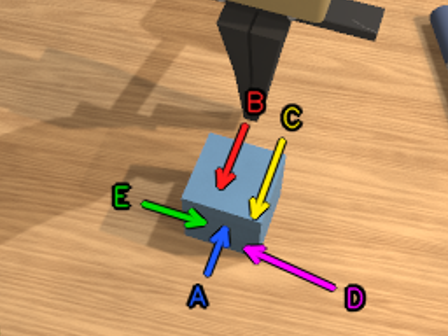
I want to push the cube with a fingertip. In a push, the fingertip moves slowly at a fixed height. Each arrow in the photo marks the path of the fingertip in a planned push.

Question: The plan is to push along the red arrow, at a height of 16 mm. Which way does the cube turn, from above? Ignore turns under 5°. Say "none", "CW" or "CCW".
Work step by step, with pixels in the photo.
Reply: The push goes from (245, 125) to (220, 186).
In the photo, it goes mostly down.
The center of mass is at (234, 196).
The push's line passes left of the center of mass.
Pushing down, left of the center of mass, turns it counterclockwise.
Answer: CCW
